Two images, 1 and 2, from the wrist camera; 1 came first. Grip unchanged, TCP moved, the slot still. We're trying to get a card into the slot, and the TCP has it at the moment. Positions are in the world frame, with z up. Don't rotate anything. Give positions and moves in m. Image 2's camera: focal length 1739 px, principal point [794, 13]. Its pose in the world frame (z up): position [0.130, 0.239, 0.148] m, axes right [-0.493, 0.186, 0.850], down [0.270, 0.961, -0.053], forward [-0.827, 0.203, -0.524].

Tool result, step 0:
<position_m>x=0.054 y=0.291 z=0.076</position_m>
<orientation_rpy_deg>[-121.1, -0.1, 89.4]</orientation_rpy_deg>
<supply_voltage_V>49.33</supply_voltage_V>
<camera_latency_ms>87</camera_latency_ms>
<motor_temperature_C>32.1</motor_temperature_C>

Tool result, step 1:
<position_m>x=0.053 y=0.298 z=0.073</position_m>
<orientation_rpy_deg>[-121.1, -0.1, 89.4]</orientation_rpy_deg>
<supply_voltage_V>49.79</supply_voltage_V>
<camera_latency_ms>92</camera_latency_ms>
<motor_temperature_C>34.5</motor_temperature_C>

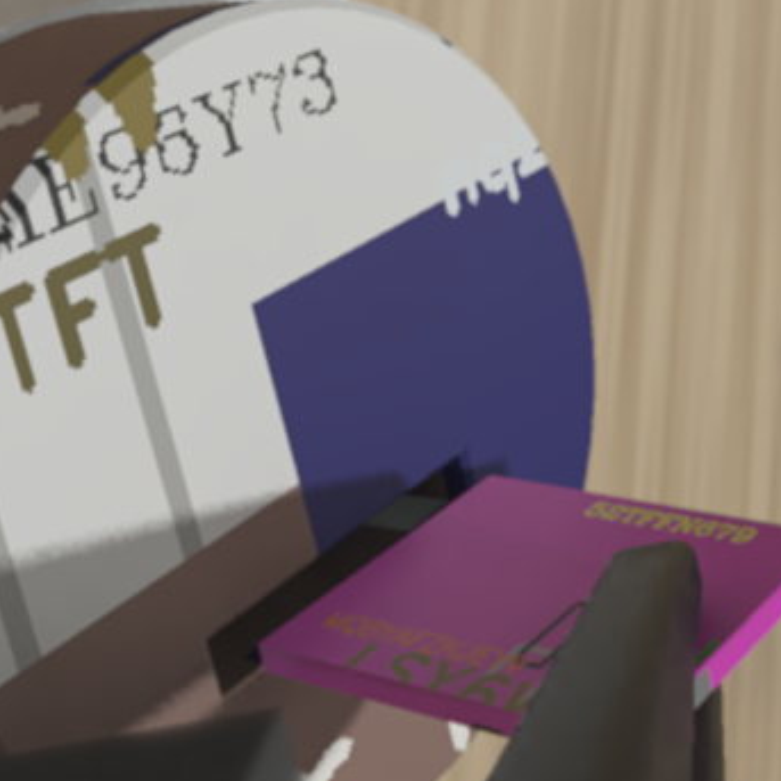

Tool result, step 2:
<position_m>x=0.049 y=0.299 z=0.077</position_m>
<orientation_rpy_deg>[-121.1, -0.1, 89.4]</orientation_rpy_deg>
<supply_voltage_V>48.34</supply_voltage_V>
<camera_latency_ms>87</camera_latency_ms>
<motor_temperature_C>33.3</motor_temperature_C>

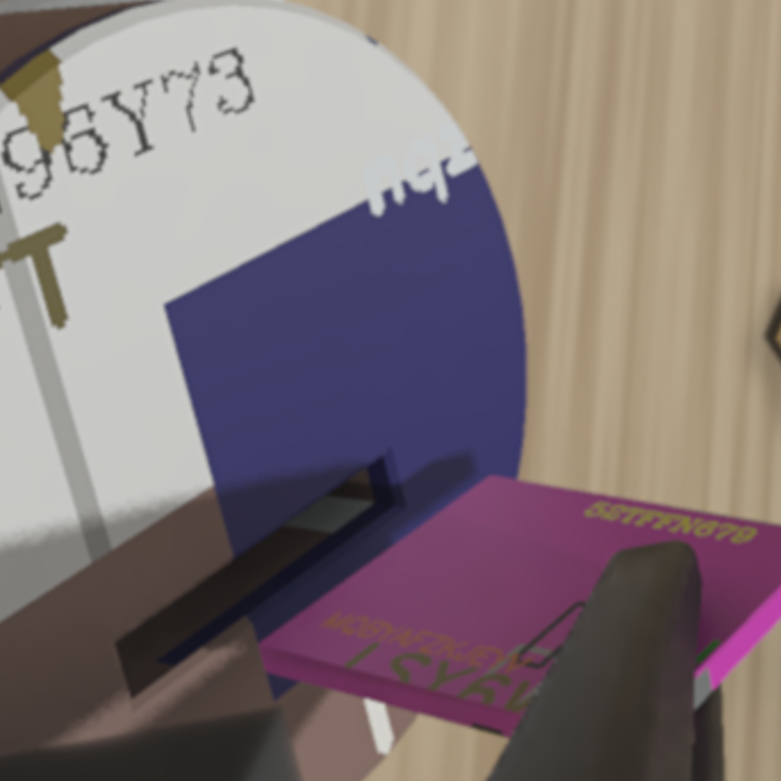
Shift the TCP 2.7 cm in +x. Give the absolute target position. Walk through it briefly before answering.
Now at x=0.049 y=0.299 z=0.077
Move by x=0.027 y=0.000 z=0.000
x: 0.049 + 0.027 = 0.076
y: 0.299 + 0.000 = 0.299
z: 0.077 + 0.000 = 0.077
So: x=0.076 y=0.299 z=0.077
